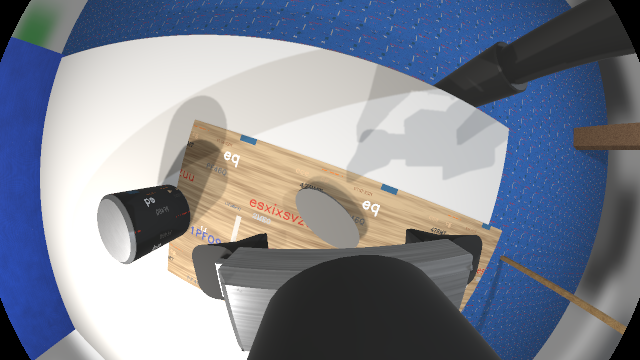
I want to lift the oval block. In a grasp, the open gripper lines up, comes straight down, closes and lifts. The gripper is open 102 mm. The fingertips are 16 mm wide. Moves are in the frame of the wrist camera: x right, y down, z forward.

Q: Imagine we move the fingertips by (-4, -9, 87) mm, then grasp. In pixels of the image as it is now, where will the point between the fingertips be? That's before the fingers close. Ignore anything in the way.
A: (328, 212)

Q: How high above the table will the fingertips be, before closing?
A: 7 mm

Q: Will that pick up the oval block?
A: Yes
